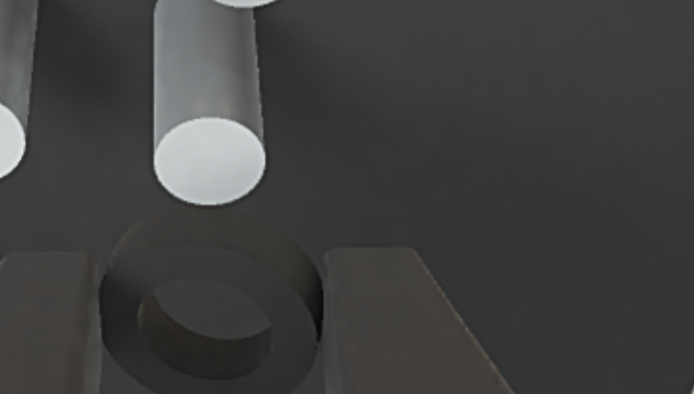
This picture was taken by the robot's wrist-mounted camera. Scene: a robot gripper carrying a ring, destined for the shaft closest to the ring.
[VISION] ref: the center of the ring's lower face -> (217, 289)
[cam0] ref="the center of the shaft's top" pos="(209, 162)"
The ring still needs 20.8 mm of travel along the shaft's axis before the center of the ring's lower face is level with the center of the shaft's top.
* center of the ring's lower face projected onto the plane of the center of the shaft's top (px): (210, 123)
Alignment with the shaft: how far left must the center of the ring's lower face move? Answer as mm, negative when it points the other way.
0.2
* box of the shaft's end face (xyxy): [154, 117, 265, 204]
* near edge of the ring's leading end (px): (214, 203)
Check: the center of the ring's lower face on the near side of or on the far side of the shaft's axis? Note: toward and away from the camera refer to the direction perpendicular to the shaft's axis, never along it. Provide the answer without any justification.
near side
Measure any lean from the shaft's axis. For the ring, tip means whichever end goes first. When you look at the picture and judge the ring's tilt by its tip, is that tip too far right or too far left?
The tip is too far right.
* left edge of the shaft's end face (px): (154, 164)
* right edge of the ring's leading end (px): (326, 302)
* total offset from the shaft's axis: 4.2 mm
